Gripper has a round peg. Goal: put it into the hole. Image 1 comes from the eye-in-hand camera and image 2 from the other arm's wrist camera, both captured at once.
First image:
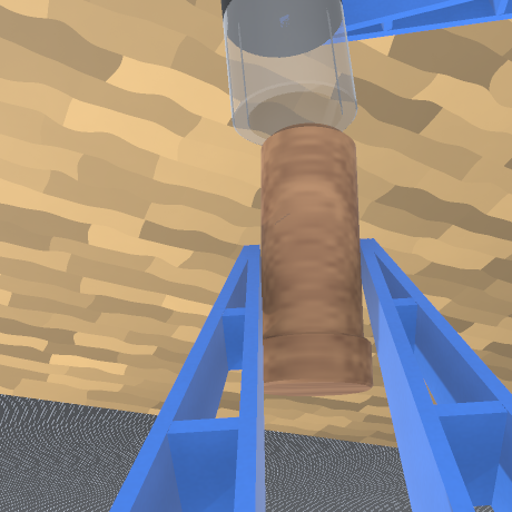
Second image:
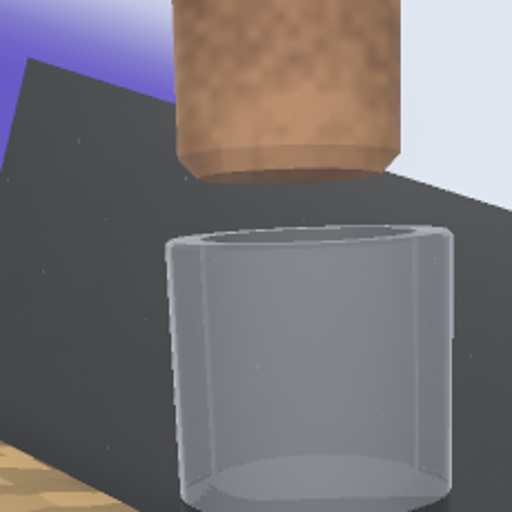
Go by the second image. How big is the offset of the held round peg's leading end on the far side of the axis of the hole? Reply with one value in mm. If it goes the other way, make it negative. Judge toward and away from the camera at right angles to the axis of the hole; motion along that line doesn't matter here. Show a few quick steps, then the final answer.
The second image: tip at (289, 176), hole at (308, 234)
The first image: tip at (308, 143), hole at (295, 118)
Let g be the gap along the axis, d the offset away from the second image's camera, and s the offset to the right in the second image
s ≈ -1.7 mm
In the second image it looks 5.4 mm out along the axis: 1.0 g + 0.06 d = 5.4
In the first image it looks 2.2 mm across the axis (right is positive): -1.0 d + 0.02 s = 2.2
Solving: g = 5.5 mm, d = -2.2 mm
Answer: -2.2
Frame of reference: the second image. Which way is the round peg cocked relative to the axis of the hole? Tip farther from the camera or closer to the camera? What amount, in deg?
5° closer
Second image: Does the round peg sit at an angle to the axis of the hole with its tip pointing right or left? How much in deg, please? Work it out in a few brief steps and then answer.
Tip at (289, 176)
10 mm back along its center line: (287, 64)
If it were straight, that would be at (285, 63)
The difference has a component of 1.5 px right
At about 10.77 px/mm, that's 1.5 / 10.77 = 0.1 mm
Its back end leans asin(0.1 / 10) = 1° that way, so its tip points left
Answer: 1° left
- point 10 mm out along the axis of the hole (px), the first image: (300, 159)
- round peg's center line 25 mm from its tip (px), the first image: (310, 249)
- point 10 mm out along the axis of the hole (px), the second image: (305, 126)
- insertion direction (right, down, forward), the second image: [0.04, 0.95, 0.31]
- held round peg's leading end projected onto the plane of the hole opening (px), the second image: (291, 236)
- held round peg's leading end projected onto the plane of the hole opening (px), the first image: (305, 121)
